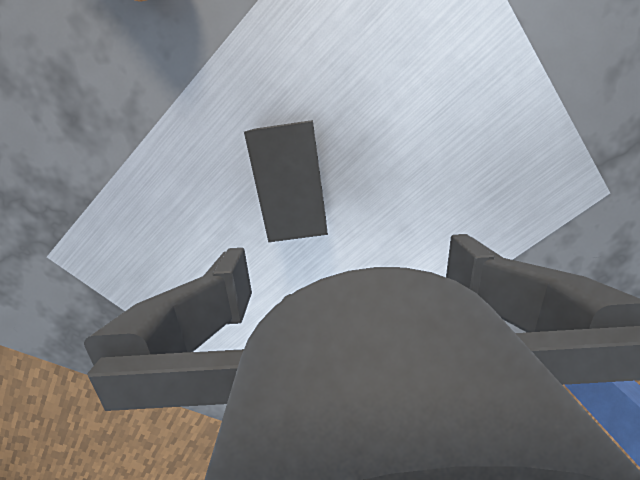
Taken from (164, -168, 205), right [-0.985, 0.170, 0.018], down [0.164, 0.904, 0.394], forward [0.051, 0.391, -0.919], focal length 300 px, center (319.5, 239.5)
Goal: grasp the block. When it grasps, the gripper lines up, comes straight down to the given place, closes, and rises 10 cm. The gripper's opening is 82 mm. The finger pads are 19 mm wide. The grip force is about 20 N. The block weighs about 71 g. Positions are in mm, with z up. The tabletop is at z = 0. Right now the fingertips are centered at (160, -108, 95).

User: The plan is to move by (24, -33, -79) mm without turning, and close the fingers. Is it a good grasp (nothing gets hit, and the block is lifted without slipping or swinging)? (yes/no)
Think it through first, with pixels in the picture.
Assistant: Open fingertips: (222, 168) and (356, 160)
Their height above the table: 17 mm
Way in: clear.
The fingers overlap it by 15 mm from their tips.
Width at the pads: 38 mm
Once gripped, the pads press on it head-on.
Weight: about 71 g
Center of mass: (290, 181), 10 mm horizontally from the middle of where it's gripped
The pads can hold that.
Answer: yes
